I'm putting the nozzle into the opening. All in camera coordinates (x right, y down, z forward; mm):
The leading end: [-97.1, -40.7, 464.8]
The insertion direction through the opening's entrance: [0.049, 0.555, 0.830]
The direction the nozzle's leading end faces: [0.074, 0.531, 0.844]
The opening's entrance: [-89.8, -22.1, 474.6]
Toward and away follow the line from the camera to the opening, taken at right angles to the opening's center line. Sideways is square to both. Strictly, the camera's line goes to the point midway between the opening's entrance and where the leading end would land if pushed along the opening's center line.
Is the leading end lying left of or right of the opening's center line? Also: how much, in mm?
left, 2.3 mm
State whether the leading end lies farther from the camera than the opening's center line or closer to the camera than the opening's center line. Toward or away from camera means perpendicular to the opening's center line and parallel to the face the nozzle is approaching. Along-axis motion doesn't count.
farther
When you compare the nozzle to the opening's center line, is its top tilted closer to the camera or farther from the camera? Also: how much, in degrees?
closer, 1 degree
